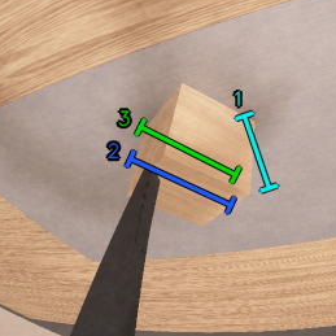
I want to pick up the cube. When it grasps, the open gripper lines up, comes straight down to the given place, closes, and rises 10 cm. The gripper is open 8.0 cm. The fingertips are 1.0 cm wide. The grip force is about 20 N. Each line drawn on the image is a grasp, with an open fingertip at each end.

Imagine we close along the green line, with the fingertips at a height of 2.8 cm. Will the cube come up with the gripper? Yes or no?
Yes
